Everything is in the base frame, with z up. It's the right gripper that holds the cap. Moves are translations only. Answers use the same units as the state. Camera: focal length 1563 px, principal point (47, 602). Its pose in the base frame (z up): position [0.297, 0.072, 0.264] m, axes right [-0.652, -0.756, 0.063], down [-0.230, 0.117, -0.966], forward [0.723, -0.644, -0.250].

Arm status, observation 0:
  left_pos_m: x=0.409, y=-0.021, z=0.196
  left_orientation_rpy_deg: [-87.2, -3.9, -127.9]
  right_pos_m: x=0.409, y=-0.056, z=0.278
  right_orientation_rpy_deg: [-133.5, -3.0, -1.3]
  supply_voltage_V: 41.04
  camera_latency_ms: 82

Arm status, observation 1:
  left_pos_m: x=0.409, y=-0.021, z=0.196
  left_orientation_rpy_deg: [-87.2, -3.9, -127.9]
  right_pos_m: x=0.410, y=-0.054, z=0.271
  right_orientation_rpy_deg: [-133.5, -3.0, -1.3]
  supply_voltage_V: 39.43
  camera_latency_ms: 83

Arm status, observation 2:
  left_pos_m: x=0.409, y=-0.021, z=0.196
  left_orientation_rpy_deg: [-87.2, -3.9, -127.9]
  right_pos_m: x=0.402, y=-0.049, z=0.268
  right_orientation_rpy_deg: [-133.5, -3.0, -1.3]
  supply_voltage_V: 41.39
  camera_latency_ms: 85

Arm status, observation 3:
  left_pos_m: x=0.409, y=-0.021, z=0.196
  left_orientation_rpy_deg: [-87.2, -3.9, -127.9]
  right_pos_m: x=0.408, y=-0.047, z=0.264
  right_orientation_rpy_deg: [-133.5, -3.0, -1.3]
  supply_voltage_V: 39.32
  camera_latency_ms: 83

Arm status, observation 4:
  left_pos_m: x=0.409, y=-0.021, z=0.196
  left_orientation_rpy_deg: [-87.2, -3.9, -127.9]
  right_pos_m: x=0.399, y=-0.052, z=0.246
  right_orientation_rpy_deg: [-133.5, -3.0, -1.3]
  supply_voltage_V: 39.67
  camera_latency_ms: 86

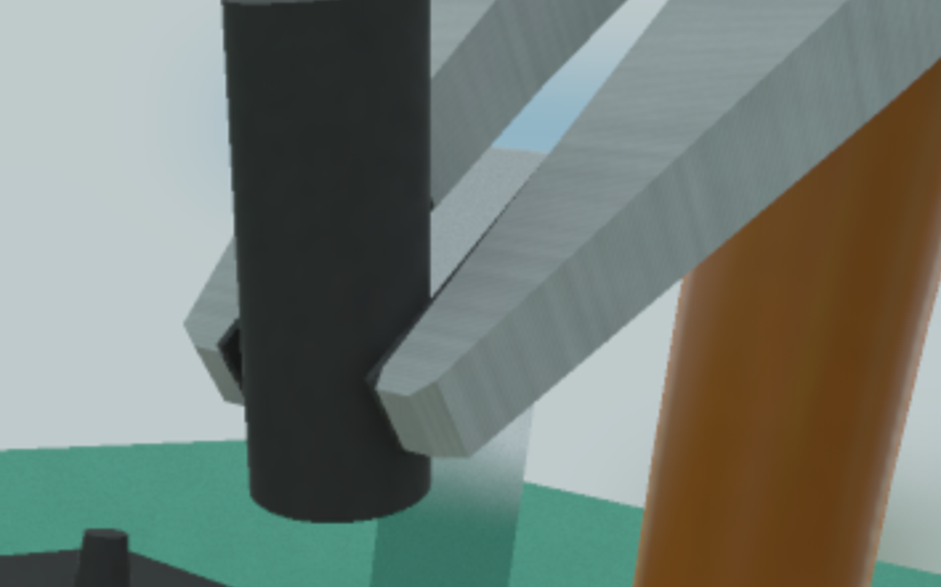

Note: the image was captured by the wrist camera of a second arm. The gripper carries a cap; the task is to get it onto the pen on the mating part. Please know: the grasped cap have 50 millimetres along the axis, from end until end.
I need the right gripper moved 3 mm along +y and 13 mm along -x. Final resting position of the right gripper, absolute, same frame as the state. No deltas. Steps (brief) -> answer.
Now at x=0.399, y=-0.052, z=0.246
Move by x=-0.013, y=0.003, z=0.000
x: 0.399 - 0.013 = 0.386
y: -0.052 + 0.003 = -0.049
z: 0.246 + 0.000 = 0.246
=> x=0.386, y=-0.049, z=0.246

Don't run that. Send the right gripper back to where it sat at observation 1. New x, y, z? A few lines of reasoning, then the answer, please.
Now at x=0.399, y=-0.052, z=0.246
Move by x=0.011, y=-0.002, z=0.025
x: 0.399 + 0.011 = 0.410
y: -0.052 - 0.002 = -0.054
z: 0.246 + 0.025 = 0.271
=> x=0.410, y=-0.054, z=0.271
